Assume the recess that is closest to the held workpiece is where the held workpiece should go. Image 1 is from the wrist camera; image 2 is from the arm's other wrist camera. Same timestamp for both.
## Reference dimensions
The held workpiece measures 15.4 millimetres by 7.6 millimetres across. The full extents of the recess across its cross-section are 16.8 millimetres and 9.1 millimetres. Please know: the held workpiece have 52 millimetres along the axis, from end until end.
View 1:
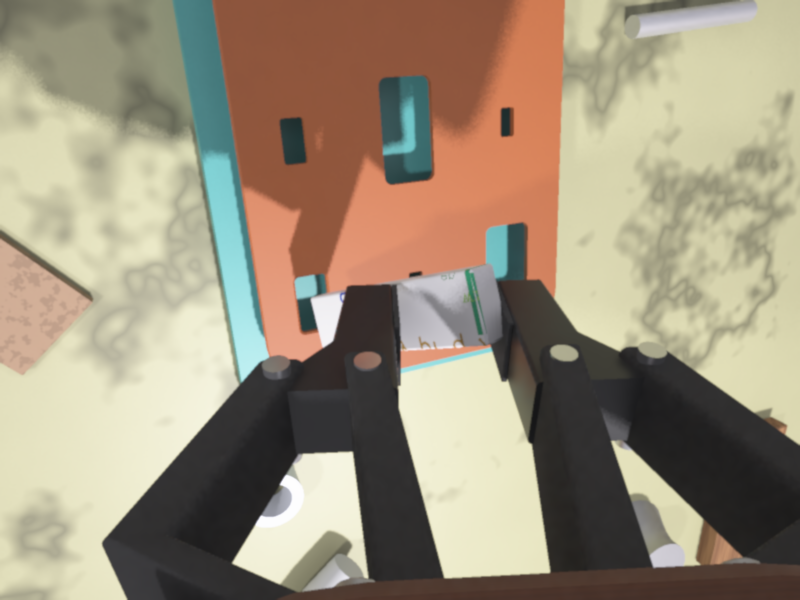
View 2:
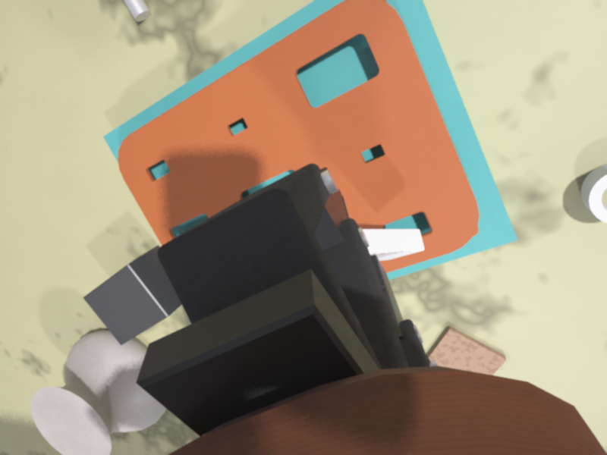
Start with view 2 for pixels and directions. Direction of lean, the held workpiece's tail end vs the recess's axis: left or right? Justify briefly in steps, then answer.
Tip at (403, 244)
10 mm back along its center line: (387, 245)
If it were straight, that would be at (400, 256)
The difference has a component of 15.1 px left
At about 3.06 px/mm, that's 15.1 / 3.06 = 4.9 mm
Its tail end leans asin(4.9 / 10) = 29° that way, so its tip points right
Final answer: left
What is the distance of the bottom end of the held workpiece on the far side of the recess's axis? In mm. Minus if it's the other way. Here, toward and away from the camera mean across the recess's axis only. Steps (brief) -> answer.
View 2: tip at (403, 244), recess at (406, 229)
View 1: tip at (327, 323), recess at (313, 304)
Let g be the gap along the axis, d the offset away from view 2's camera, and s the offset to the right in view 2
s ≈ 0.3 mm
In view 2 it looks 5.5 mm out along the axis: 0.36 g + 0.93 d = 5.5
In view 1 it looks 6.2 mm out along the axis: 0.38 g - 0.83 d + 0.4 s = 6.2
Solving: g = 15.7 mm, d = -0.2 mm
Final answer: -0.2
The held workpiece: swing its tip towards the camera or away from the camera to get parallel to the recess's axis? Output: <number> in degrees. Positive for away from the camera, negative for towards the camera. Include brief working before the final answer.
Tip at (403, 244)
10 mm back along its center line: (387, 245)
If it were straight, that would be at (400, 256)
The difference has a component of 5.3 px towards the camera
At about 2.73 px/mm, that's 5.3 / 2.73 = 1.9 mm
Its tail end leans asin(1.9 / 10) = 11° that way, so its tip points away from the camera
Final answer: -11
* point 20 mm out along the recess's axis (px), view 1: (332, 327)
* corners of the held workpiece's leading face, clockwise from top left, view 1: (311, 299), (330, 294), (343, 346), (324, 353)
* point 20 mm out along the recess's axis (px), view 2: (401, 249)
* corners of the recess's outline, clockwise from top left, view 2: (381, 226), (423, 211), (432, 232), (391, 246)
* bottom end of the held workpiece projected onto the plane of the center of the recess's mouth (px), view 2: (407, 229)
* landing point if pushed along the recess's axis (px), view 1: (313, 304)
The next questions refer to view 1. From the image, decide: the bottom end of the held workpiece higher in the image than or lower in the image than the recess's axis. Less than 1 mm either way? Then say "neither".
neither
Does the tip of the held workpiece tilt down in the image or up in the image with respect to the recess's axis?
down
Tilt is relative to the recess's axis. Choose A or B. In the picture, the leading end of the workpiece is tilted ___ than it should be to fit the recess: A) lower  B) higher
A
